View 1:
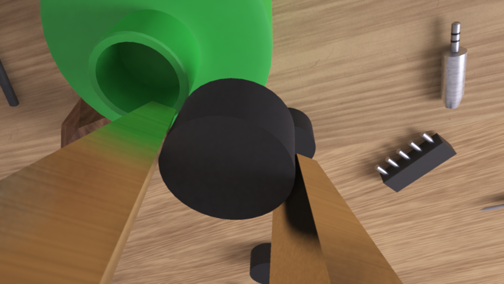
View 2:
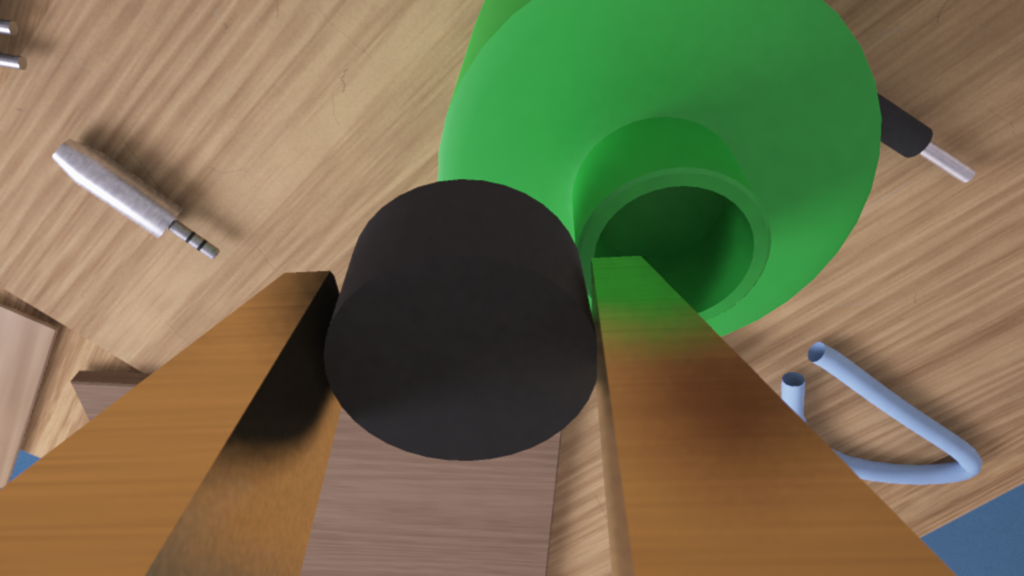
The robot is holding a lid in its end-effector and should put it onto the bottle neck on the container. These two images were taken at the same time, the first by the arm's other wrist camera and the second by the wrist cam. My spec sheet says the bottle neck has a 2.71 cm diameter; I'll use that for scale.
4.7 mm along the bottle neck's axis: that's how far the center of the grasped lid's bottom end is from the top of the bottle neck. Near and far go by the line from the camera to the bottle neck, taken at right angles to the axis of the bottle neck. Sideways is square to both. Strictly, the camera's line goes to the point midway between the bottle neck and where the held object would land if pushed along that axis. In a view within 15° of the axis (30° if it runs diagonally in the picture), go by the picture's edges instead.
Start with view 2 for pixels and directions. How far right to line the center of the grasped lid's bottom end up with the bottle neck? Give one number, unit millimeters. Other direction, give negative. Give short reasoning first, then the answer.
Leading end at (467, 282), bottle neck at (673, 257)
Gap along the axis ≈ 4.7 mm
Pushed straight on, it lands at (470, 263)
Its miss has a component of 202.7 px left
Scale that way ≈ 7.05 px/mm
Offset = 202.7 / 7.05 = 28.8 mm
Answer: +28.8
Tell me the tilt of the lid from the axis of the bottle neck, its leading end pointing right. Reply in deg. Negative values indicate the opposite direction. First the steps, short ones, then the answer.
Leading end at (467, 282)
10 mm back along its center line: (465, 328)
If it were straight, that would be at (460, 328)
The difference has a component of 4.9 px right
At about 7.86 px/mm, that's 4.9 / 7.86 = 0.6 mm
Its back end leans asin(0.6 / 10) = 3° that way, so its leading end points left
Answer: -3
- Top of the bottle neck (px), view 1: (138, 82)
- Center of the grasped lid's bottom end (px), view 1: (236, 130)
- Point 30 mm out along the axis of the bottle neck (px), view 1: (89, 155)
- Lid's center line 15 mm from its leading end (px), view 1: (227, 166)
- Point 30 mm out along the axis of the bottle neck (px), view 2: (719, 413)
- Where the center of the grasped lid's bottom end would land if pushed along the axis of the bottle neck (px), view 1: (237, 121)
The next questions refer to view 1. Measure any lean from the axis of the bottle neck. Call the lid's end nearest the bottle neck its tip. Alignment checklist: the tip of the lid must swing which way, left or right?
left
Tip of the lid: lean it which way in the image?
Left
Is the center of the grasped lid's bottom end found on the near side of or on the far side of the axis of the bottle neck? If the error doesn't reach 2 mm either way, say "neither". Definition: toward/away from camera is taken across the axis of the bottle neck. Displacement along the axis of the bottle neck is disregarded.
neither
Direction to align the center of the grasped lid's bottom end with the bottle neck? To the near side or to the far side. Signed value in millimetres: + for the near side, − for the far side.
+0.2
